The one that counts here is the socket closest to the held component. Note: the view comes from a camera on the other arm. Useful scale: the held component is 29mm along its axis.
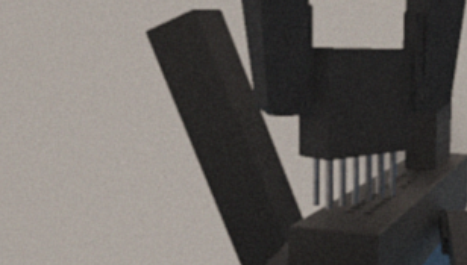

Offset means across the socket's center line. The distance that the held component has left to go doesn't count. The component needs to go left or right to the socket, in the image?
Right

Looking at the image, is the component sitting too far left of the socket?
Yes

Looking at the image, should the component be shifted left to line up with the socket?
No
